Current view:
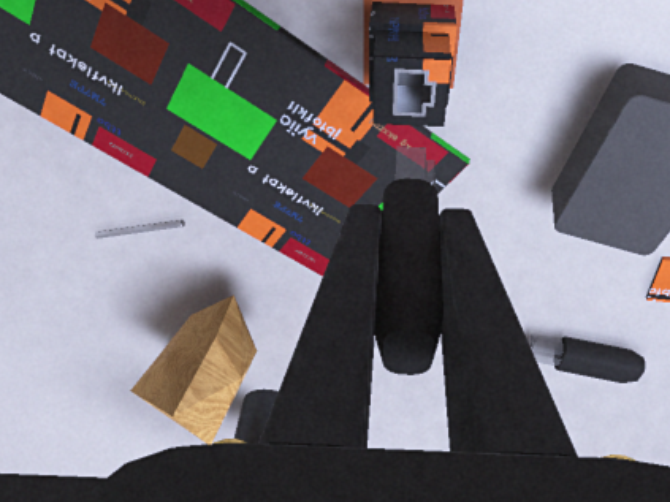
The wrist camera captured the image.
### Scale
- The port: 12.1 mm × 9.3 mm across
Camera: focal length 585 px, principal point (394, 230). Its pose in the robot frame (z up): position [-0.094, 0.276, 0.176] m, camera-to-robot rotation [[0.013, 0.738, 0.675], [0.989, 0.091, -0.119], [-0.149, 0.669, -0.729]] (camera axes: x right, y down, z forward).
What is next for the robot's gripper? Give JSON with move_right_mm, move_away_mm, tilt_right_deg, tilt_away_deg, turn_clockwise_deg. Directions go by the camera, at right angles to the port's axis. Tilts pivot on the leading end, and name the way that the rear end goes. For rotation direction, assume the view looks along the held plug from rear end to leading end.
{"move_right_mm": -0.1, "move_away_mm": 0.0, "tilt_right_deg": 0, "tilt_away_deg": 0, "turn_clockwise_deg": 0}
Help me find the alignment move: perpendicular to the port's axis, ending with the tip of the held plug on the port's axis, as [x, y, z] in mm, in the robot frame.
[0.0, -0.1, 0.0]
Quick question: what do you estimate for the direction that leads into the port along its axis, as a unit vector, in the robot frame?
[-0.01, -0.12, -0.99]
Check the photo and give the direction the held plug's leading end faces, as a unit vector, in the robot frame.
[-0.01, -0.12, -0.99]
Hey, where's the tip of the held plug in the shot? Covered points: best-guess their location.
(410, 167)
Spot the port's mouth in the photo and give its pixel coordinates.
(410, 93)
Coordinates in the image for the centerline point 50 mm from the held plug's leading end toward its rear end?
(408, 342)
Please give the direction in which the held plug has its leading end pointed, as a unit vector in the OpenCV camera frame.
[0.03, -0.68, 0.73]
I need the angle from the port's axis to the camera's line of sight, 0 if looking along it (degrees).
30°
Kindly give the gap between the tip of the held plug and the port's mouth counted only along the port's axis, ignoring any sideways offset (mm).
34.0 mm
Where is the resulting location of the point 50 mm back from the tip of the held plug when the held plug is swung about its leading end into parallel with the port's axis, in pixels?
(408, 342)
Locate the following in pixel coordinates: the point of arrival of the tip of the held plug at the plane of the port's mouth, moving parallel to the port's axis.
(410, 93)
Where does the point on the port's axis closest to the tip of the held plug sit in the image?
(409, 167)
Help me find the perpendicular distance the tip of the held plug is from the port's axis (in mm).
0.1 mm
